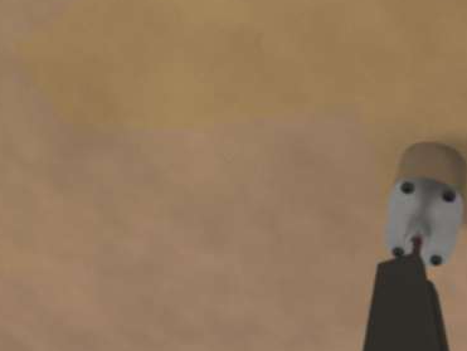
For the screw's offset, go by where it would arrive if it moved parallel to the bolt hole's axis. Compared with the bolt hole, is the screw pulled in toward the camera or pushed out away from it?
Pulled in
